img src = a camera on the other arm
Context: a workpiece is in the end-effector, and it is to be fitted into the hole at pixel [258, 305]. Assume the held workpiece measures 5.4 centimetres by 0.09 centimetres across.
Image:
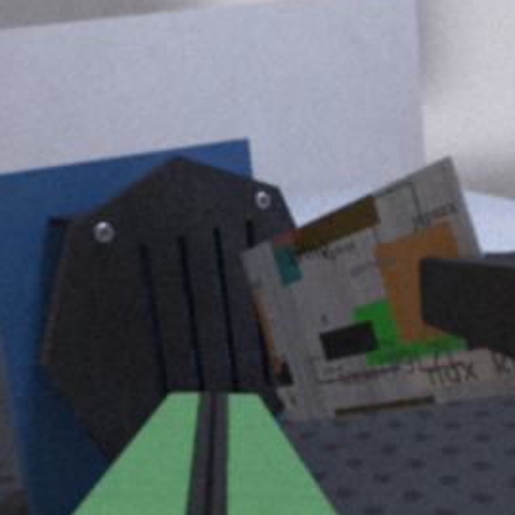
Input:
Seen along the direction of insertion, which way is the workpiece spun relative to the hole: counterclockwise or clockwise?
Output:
It's spun clockwise.

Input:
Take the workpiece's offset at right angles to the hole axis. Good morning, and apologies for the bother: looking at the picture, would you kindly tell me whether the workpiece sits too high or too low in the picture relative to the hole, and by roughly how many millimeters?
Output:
Too low, by 9.0 mm

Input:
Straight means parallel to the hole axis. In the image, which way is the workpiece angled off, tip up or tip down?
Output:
Tip down

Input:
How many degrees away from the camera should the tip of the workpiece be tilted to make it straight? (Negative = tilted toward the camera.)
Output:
-7°

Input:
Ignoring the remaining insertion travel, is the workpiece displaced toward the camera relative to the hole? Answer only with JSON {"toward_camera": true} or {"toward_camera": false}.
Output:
{"toward_camera": true}
